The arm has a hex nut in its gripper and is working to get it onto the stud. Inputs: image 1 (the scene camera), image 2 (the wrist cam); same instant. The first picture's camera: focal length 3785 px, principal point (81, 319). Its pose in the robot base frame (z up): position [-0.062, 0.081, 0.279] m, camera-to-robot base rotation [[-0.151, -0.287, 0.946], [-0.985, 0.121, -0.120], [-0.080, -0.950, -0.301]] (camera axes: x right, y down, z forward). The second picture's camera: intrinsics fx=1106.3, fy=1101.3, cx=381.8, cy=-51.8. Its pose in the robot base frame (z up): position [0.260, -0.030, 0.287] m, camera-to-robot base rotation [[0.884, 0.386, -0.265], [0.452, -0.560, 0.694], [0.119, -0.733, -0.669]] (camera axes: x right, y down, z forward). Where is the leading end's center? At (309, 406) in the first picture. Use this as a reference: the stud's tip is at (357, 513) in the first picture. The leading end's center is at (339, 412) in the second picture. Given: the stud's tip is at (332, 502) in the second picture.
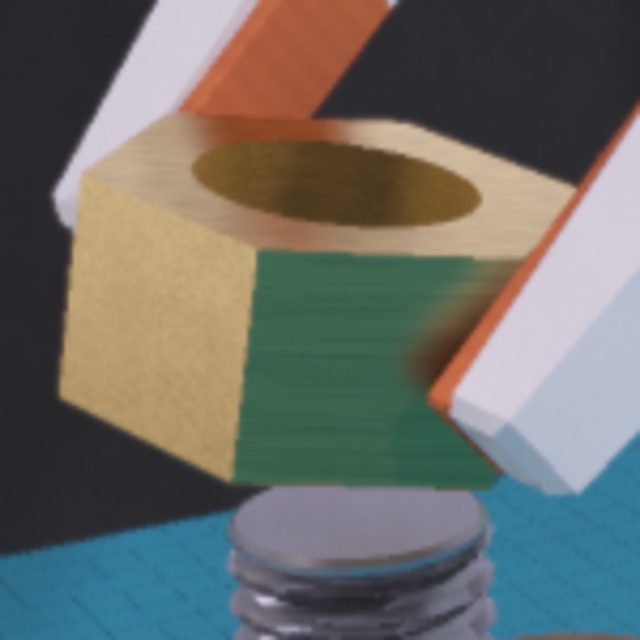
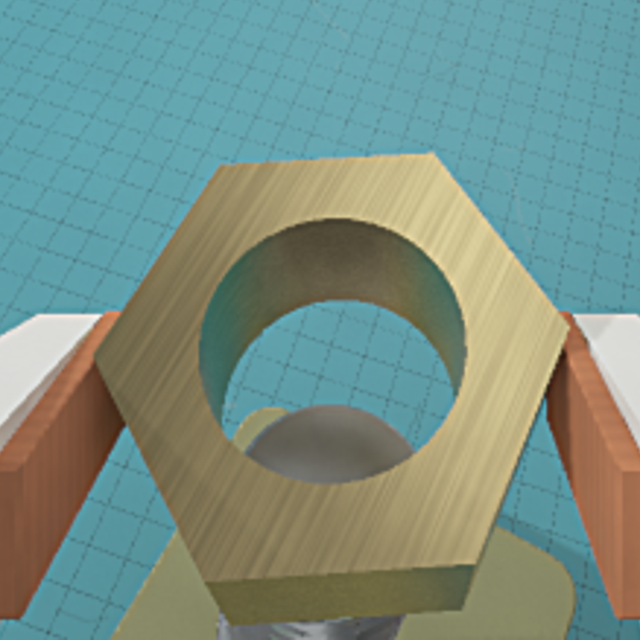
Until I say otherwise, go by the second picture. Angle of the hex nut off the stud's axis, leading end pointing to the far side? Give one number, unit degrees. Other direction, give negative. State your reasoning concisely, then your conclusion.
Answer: Leading end at (339, 412)
20 mm back along its center line: (333, 342)
If it were straight, that would be at (359, 317)
The difference has a component of 28.4 px to the near side
At about 9.81 px/mm, that's 28.4 / 9.81 = 2.9 mm
Its back end leans asin(2.9 / 20) = 8° that way, so its leading end points to the far side
Answer: +8
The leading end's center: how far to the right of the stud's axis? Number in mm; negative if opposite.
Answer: -1.3
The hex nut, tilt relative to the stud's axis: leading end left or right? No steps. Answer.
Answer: Right
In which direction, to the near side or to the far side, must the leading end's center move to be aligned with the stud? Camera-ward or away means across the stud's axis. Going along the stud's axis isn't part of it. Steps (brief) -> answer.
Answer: The second picture: leading end at (339, 412), stud at (332, 502)
The first picture: leading end at (309, 406), stud at (357, 513)
Let g be the gap along the axis, d the offset away from the second picture's camera, and s the offset to the right in the second picture
s ≈ -1.3 mm
In the second picture it looks 8.6 mm out along the axis: 0.36 g + 0.93 d + 0.01 s = 8.6
In the first picture it looks 9.6 mm out along the axis: 0.93 g - 0.17 d + 0.31 s = 9.6
Solving: g = 11.6 mm, d = 4.8 mm
Answer: Near side
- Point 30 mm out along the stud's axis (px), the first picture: (337, 188)
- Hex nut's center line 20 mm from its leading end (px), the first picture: (335, 186)
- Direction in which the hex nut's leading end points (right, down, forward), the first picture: [-0.09, 0.94, 0.32]
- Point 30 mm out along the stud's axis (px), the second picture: (361, 374)
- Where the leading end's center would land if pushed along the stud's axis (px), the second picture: (330, 457)
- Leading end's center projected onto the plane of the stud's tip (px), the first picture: (317, 529)
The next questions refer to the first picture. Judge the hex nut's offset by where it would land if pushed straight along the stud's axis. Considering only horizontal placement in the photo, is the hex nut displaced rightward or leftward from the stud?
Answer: It's displaced leftward.
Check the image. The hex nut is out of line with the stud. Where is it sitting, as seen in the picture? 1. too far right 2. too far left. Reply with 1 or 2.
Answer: 2
